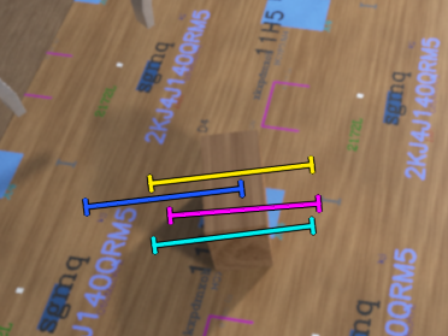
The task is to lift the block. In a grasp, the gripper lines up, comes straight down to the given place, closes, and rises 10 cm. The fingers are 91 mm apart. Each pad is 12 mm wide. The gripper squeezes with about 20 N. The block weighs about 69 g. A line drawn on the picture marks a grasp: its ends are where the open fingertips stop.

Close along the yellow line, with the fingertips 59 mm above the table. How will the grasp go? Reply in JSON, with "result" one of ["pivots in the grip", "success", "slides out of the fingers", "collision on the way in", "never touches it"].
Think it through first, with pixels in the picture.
Open fingertips: (150, 183) and (311, 164)
Way in: clear.
Between the pads: nothing. They close 7 mm short of it.
Answer: {"result": "never touches it"}
